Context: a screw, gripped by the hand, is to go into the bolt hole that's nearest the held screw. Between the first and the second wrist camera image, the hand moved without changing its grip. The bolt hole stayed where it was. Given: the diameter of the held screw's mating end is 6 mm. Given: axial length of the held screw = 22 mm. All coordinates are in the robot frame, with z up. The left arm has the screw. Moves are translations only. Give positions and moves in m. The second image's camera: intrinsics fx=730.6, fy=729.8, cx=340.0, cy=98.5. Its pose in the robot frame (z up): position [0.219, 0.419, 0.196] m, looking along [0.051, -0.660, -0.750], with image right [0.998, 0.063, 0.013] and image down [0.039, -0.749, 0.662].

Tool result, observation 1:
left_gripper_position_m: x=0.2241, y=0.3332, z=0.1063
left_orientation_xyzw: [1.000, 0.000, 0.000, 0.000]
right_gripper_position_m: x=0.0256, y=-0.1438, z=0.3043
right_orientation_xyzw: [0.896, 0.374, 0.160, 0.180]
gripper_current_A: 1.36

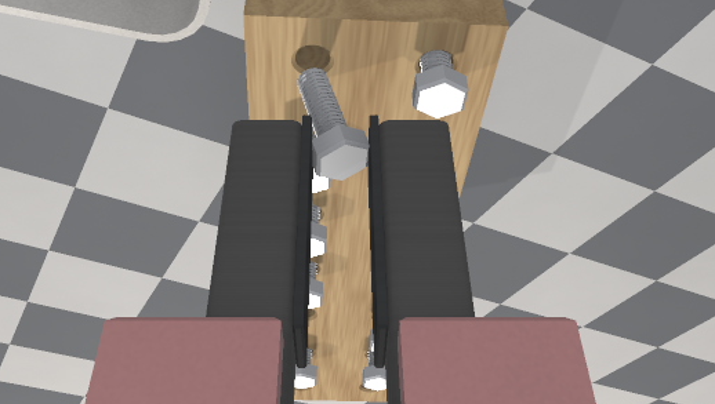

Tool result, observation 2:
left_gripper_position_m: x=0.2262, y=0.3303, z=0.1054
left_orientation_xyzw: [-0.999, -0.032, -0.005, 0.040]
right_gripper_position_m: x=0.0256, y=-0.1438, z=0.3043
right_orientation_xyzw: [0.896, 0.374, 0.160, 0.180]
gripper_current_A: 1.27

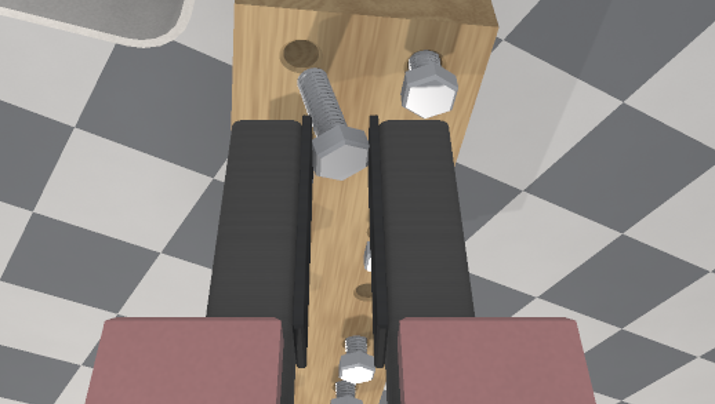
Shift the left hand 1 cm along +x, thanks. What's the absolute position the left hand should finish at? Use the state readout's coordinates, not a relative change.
x=0.2362, y=0.3303, z=0.1054
